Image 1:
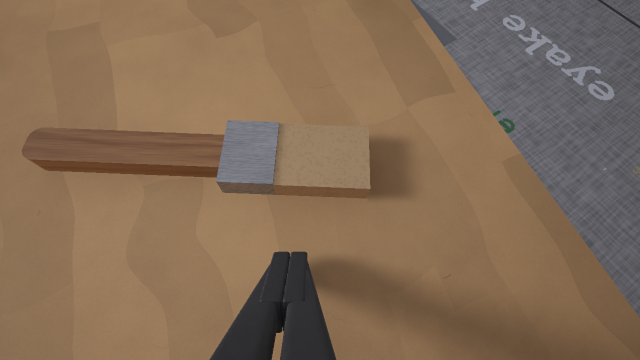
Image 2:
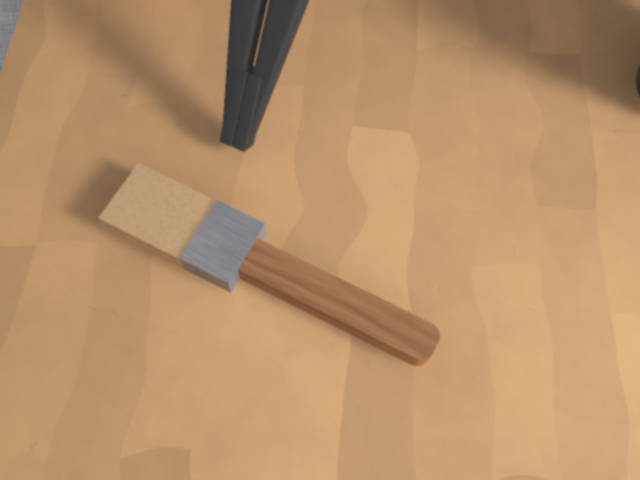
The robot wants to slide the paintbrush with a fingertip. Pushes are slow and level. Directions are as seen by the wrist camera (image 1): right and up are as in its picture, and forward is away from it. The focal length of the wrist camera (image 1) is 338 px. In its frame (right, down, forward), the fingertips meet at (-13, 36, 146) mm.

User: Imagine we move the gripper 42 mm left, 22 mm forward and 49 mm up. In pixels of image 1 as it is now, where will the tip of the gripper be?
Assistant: (209, 154)

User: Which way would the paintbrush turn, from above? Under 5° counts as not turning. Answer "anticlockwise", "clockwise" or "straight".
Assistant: straight

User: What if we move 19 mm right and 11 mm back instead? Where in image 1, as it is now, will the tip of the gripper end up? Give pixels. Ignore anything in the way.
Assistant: (337, 271)

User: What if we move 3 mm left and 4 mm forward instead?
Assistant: (285, 262)

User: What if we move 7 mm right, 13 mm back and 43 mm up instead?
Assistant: (304, 162)
